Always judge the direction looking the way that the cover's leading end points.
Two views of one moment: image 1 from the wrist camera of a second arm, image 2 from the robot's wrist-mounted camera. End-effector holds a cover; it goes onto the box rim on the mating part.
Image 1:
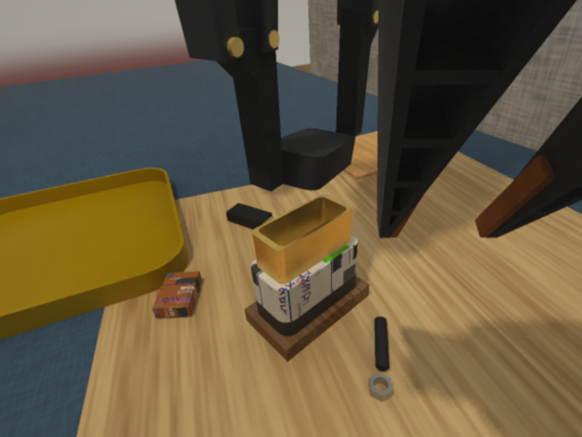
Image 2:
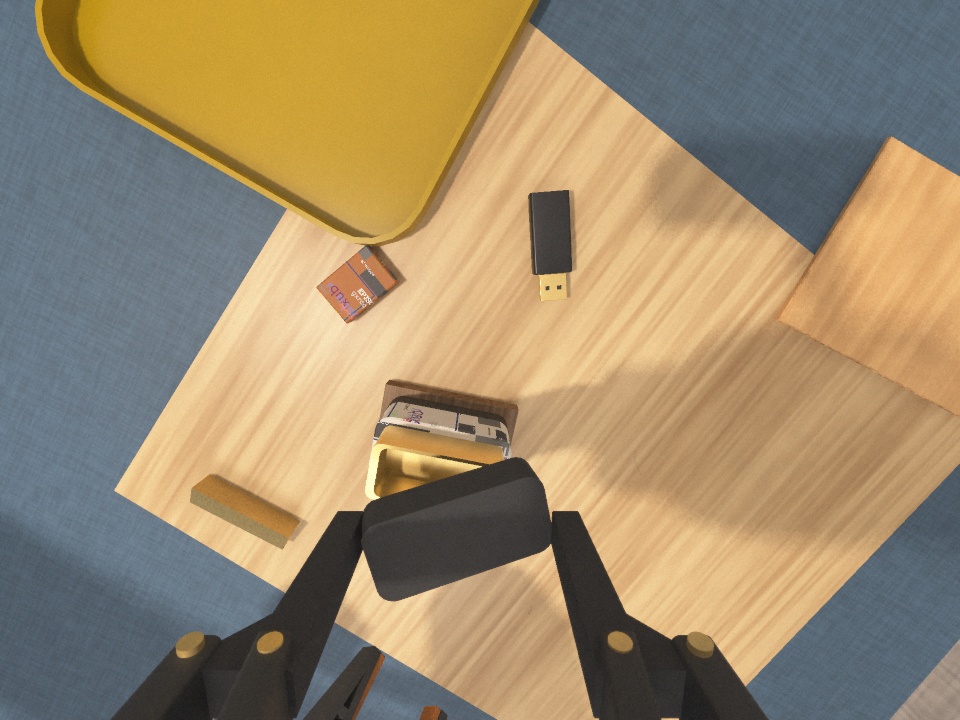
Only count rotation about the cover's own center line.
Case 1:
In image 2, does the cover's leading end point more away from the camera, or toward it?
Away
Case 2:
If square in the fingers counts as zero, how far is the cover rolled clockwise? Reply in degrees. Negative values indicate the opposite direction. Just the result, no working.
-12.3
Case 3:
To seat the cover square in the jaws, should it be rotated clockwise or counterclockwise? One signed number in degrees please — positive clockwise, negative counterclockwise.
12.3
